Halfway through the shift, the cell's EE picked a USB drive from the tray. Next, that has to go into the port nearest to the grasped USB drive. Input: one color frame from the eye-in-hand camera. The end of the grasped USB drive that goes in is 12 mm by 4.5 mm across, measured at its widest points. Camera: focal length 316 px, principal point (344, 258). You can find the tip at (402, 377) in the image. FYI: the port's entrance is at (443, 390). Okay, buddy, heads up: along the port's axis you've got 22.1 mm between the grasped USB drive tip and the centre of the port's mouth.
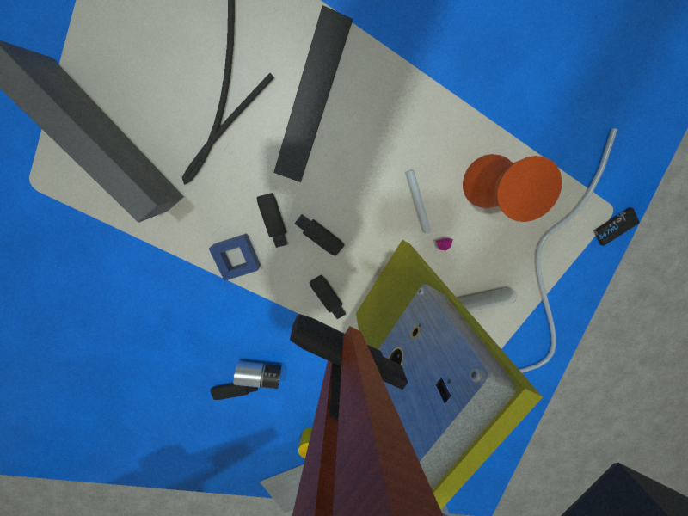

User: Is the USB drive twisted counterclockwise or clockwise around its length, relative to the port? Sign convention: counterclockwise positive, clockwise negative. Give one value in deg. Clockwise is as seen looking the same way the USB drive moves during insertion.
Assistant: +1
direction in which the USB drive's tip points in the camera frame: [0.86, 0.47, 0.20]
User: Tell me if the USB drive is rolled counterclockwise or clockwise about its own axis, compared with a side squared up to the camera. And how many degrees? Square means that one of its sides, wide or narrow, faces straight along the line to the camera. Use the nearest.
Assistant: 29 degrees clockwise
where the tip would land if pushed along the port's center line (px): (442, 395)
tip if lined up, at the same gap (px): (403, 372)
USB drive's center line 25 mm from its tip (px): (354, 354)
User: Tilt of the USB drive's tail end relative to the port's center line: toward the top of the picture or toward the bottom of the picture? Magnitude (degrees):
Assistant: 1 degree up
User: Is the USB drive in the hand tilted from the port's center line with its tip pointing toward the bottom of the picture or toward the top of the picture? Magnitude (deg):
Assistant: 1 degree down
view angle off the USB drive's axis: 60 degrees
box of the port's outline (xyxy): [435, 376, 451, 404]
